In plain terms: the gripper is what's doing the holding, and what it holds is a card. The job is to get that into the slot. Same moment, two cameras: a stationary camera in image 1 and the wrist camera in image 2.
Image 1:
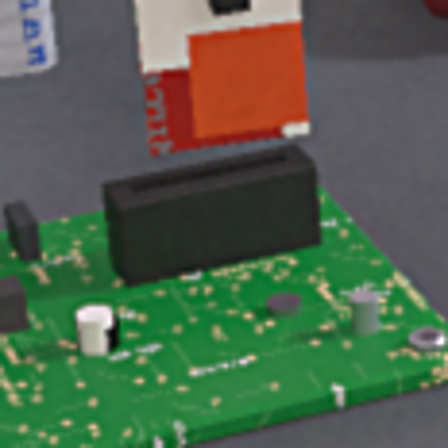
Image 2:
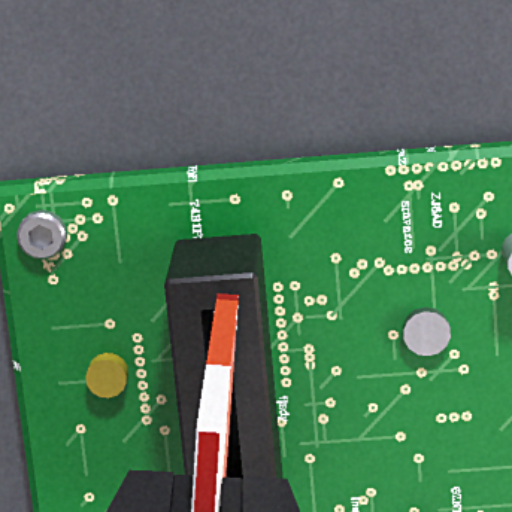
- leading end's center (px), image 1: (229, 142)
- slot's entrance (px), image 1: (209, 173)
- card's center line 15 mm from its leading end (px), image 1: (221, 50)
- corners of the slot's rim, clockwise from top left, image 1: (128, 186), (283, 154), (289, 160), (133, 193)
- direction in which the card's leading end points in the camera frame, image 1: [0.04, 0.90, 0.43]
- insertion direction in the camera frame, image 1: [0.04, 0.90, 0.43]
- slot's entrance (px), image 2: (224, 419)
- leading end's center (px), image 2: (220, 405)
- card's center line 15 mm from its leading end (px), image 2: (212, 471)
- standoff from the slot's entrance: 0.45 cm
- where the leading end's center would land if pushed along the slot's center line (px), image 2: (222, 387)
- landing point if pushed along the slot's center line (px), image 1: (232, 169)
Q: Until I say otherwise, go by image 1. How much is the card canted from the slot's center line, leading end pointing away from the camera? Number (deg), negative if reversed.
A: 0.0
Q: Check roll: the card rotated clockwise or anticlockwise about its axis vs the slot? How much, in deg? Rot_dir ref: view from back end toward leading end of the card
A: 9.0° clockwise
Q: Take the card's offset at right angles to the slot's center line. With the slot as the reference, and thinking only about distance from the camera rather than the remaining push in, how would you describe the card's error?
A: Further from the camera than the target
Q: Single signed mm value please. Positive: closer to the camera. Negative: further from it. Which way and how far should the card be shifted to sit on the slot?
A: 0.9
